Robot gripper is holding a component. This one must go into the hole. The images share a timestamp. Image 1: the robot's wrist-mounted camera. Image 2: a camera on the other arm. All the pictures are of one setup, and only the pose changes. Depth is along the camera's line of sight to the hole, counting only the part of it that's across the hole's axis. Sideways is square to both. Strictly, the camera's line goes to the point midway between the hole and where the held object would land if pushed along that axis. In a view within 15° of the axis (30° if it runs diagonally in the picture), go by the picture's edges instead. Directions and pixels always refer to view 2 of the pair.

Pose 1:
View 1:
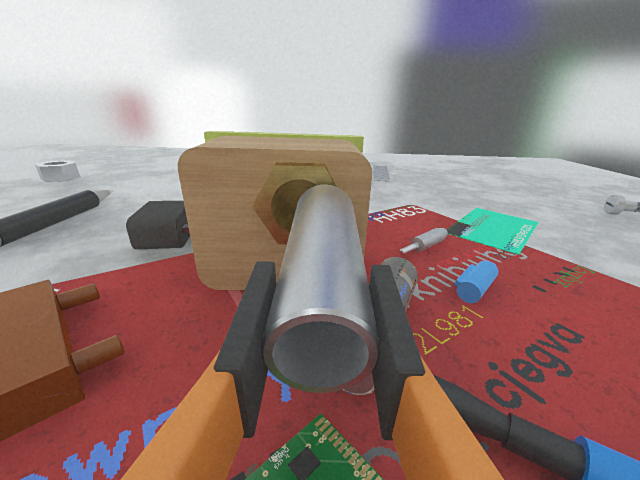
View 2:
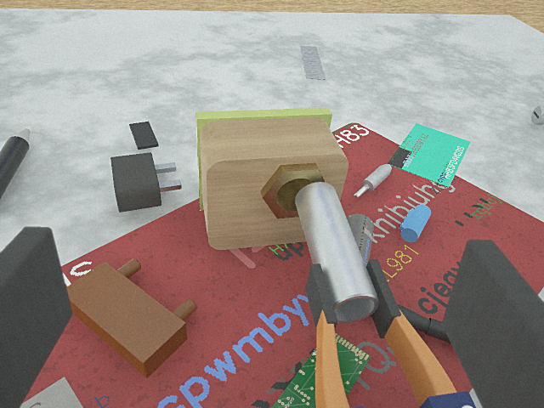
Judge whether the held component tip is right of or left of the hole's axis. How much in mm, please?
10 mm right
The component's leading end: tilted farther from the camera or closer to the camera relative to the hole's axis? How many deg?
2° closer
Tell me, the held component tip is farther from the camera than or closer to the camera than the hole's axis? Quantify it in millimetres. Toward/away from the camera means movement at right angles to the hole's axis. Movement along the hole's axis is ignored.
5 mm farther

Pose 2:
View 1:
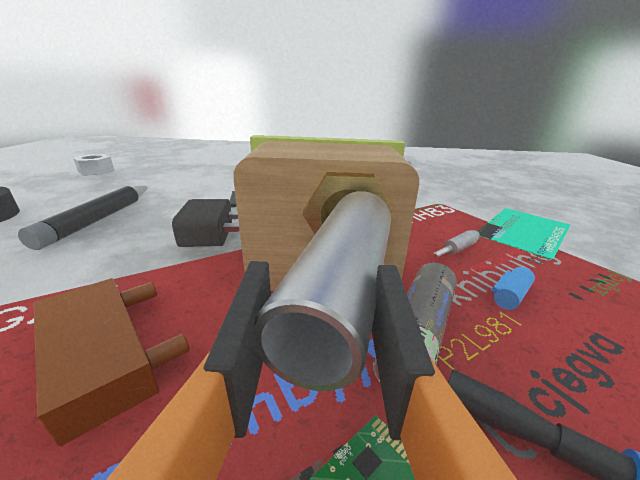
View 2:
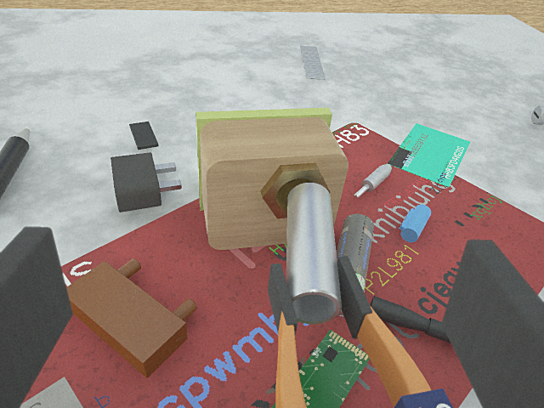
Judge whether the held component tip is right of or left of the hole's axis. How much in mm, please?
5 mm right
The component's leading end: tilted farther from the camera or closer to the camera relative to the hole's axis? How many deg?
7° farther

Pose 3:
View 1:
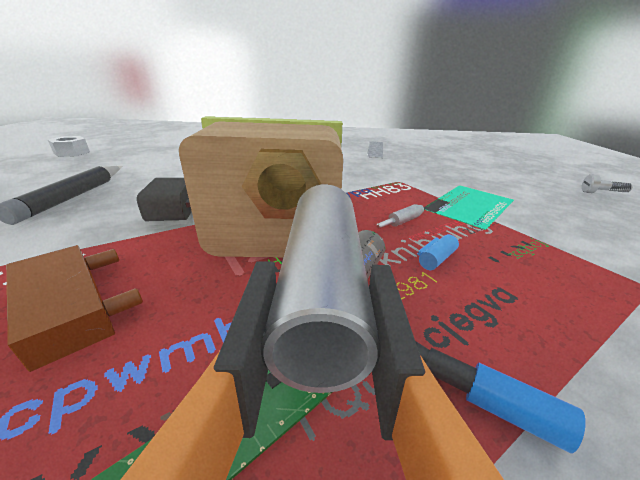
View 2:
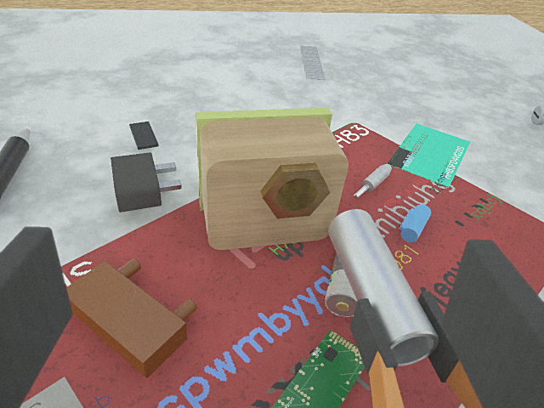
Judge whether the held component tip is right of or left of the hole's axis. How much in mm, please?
20 mm right
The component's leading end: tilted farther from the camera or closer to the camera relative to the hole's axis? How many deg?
3° farther
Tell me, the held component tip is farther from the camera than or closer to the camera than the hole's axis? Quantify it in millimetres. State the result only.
9 mm farther

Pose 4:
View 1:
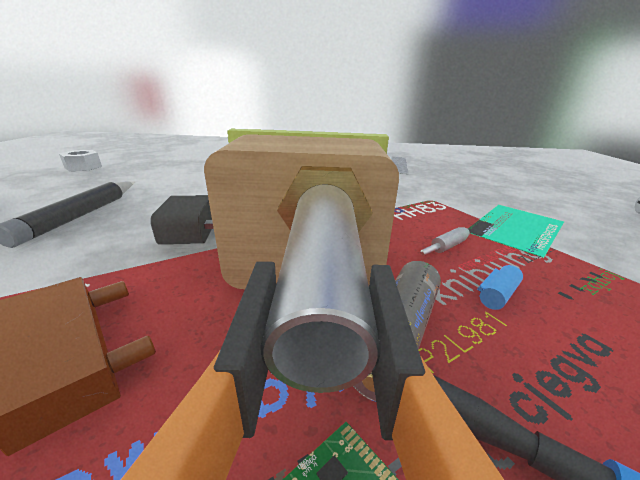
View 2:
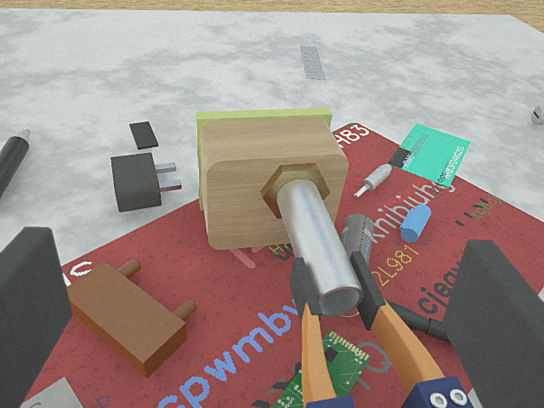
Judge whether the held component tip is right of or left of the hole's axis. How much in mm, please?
0 mm
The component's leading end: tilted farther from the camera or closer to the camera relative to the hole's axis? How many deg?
0°
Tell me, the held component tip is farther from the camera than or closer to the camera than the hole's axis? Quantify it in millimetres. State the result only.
0 mm
